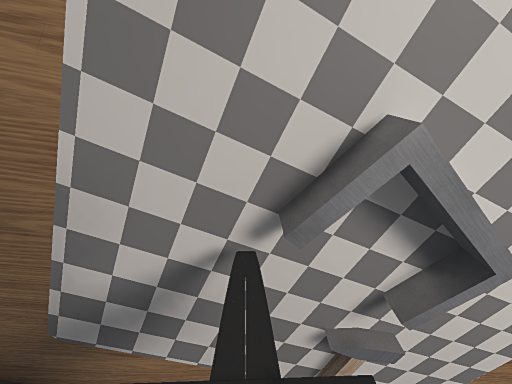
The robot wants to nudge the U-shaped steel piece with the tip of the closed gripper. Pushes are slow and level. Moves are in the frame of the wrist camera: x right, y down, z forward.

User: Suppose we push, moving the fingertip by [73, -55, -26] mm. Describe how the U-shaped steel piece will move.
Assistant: It slides, and turns clockwise by about 25° (seen from above).

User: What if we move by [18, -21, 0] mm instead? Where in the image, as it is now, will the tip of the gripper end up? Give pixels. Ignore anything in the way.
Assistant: [270, 224]
